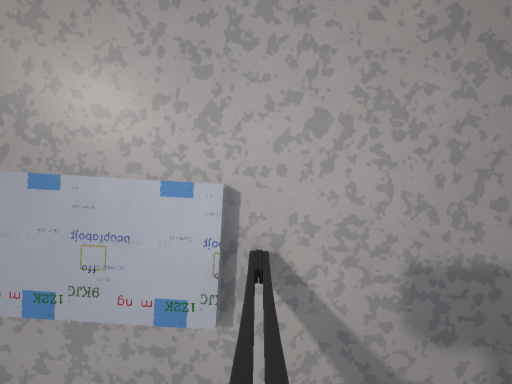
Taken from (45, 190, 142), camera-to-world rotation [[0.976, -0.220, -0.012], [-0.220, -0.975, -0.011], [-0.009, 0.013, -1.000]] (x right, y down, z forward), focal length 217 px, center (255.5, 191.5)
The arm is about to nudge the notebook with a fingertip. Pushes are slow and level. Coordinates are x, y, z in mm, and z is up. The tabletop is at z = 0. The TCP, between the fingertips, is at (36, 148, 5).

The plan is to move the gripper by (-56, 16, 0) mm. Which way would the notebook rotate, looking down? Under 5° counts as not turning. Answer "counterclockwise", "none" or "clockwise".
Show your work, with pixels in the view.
The push goes from (258, 256) to (167, 250).
In the view, it goes mostly left.
The center of mass is at (112, 247).
The push's line passes through the center of mass.
Pushing left, through the center of mass, slides it with almost no turn.
Answer: none
